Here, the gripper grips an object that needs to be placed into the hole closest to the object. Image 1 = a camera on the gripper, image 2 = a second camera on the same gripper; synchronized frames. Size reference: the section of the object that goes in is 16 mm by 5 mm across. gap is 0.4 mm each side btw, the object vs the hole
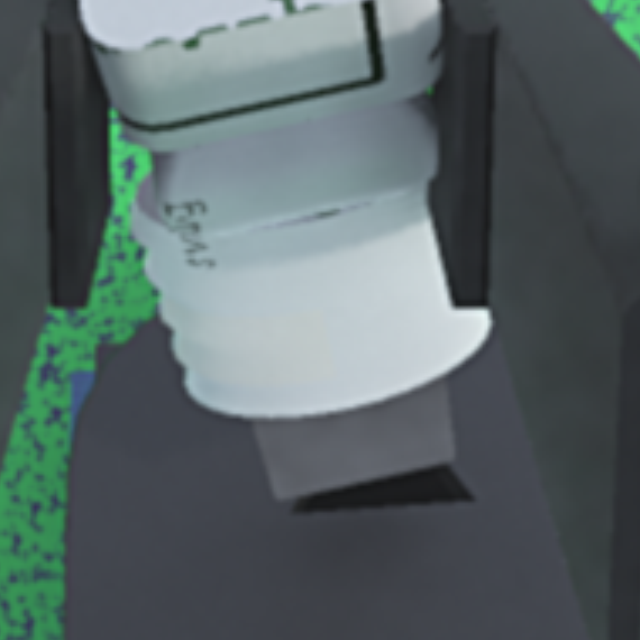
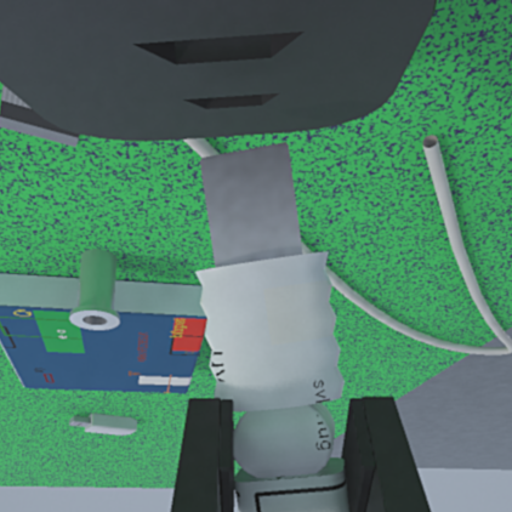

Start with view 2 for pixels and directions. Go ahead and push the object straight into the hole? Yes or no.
No. Swing the object's tail end 5 degrees left and 2 degrees closer to the camera, pivoting on its tip. Turn it 7 degrees clockwise, as seen from its tail end. Move the object 2 mm left and 2 mm farther from the camera. Then guide it straight in.
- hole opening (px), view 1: (379, 477)
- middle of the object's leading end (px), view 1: (360, 455)
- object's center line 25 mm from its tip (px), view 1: (330, 316)
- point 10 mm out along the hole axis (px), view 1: (381, 433)
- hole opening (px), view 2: (232, 101)
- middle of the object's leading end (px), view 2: (245, 152)
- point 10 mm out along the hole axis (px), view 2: (235, 158)
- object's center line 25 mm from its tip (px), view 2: (264, 290)
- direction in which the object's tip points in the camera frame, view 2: [-0.14, -0.98, -0.11]
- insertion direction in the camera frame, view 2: [-0.05, -1.00, -0.07]
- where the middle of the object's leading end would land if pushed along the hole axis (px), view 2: (243, 97)
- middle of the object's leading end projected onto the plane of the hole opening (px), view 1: (360, 496)
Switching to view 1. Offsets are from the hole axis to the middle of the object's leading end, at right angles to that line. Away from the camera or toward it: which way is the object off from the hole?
toward
